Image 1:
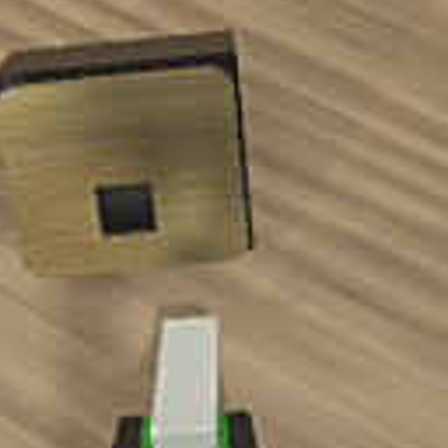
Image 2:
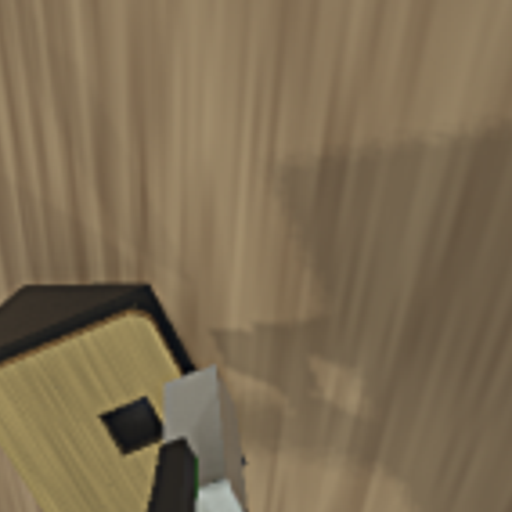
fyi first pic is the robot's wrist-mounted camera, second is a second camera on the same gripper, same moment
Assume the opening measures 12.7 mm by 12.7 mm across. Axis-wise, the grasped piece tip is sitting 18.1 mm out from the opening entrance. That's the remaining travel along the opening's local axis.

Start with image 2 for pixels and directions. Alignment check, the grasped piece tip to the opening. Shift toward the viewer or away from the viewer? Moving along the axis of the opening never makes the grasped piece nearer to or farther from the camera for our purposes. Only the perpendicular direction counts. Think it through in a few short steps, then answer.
Image 2: leading end at [200, 394], opening at [134, 426]
Image 1: leading end at [191, 340], opening at [126, 210]
Let g be the gap along the axis, d the offset away from image 2's camera, and s the offset to the right in image 2
s ≈ 13.6 mm
In image 2 it looks -7.6 mm out along the axis: 0.6 g + 0.8 d - 0.04 s = -7.6
In image 1 it looks 18.5 mm across the axis (right is positive): -0.97 d - 0.24 s = 18.5
Solving: g = 18.2 mm, d = -22.4 mm
Answer: Away
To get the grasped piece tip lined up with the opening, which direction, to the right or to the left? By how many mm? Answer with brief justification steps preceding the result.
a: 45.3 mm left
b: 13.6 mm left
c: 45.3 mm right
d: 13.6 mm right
Leading end at [200, 394], opening at [134, 426]
Gap along the axis ≈ 18.1 mm
Pushed straight in, it lands at [201, 346]
Its miss has a component of 59.7 px to the right
Scale that way ≈ 4.38 px/mm
Offset = 59.7 / 4.38 = 13.6 mm
Answer: b
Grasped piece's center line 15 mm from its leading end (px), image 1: [188, 388]
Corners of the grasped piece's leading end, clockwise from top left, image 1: [163, 318], [217, 317], [219, 361], [167, 362]
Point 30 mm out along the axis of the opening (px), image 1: [113, 278]
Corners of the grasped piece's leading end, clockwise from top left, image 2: [164, 382], [215, 363], [235, 406], [185, 424]
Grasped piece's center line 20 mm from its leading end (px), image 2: [204, 462]
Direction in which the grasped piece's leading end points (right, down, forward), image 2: [-0.05, -0.33, 0.94]
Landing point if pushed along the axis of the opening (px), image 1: [191, 294]
